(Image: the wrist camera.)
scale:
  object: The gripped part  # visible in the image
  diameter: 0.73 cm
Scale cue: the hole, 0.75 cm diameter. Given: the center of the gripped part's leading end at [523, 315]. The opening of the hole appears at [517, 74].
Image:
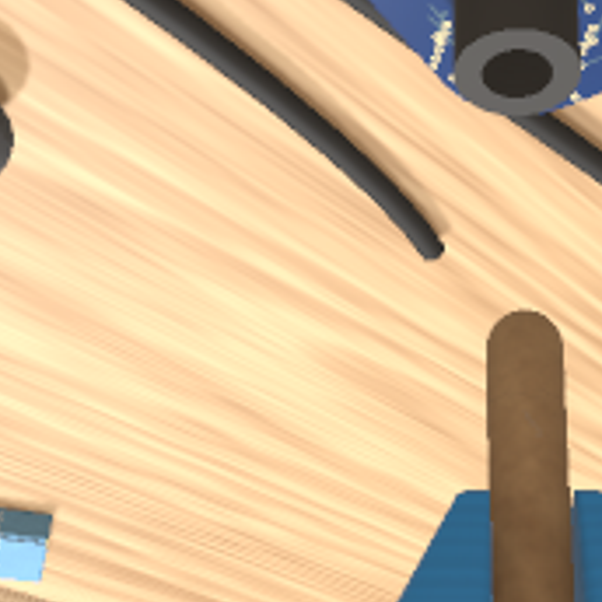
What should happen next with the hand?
It's lined up and straight, so guide it straight in.
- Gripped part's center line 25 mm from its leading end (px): [531, 563]
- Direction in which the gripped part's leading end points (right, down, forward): [0.00, -0.89, 0.45]
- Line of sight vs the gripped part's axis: 59.2°
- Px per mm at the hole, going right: 9.5

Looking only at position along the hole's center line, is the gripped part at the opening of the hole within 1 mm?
No
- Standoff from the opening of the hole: 29.6 mm
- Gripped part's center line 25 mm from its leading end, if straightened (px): [531, 563]
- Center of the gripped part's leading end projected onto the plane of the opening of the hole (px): [516, 74]
